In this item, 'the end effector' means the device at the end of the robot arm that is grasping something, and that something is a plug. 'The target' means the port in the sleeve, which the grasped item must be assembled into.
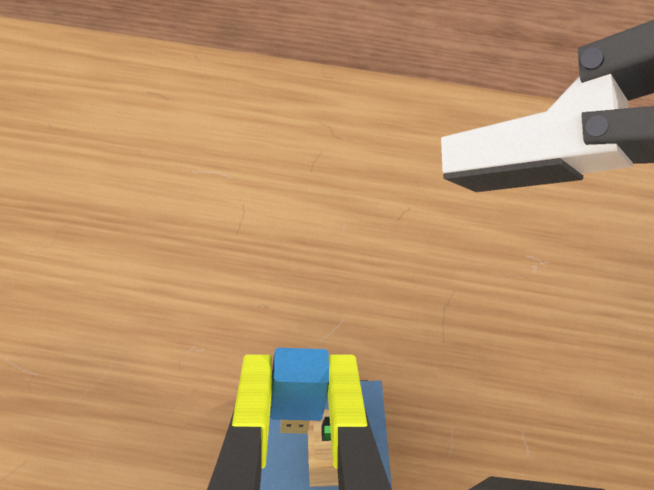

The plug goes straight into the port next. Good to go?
No. Swing the plug's tail end 5° to the left and 4° toward the viewer, pivoting on its tip. Move the plug 12.3 mm to the right and 1.5 mm away from the viewer. Then guide it straight in.
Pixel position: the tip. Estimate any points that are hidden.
(293, 421)
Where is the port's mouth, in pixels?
(334, 428)
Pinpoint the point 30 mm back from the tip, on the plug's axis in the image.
(300, 374)
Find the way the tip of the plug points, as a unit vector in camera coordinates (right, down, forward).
[-0.06, 0.63, 0.77]
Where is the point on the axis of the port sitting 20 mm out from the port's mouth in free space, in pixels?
(335, 404)
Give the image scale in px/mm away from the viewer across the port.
3.2
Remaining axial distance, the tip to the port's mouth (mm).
10.9 mm
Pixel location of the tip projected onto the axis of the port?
(335, 415)
